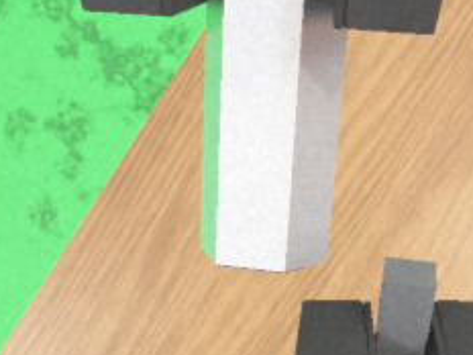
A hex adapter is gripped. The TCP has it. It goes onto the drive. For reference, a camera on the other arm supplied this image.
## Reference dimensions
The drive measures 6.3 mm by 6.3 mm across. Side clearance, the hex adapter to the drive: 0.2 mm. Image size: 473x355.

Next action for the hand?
Swing the hex adapter's back end 14° toward the viewer, pivoting on its leading end. Roll it 30° anticlockwise, as seen from its back end. Move the hex adapter 17.5 mm to the right and 1.8 mm away from the viewer. Then guide it straight on.

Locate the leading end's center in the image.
(262, 256)

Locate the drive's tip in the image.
(409, 271)

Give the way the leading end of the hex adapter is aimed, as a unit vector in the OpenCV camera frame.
[-0.08, 0.94, 0.32]

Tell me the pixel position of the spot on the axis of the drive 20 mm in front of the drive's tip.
(435, 102)

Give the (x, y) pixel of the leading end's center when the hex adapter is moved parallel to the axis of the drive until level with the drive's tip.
(262, 268)

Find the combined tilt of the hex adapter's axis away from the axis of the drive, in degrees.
14
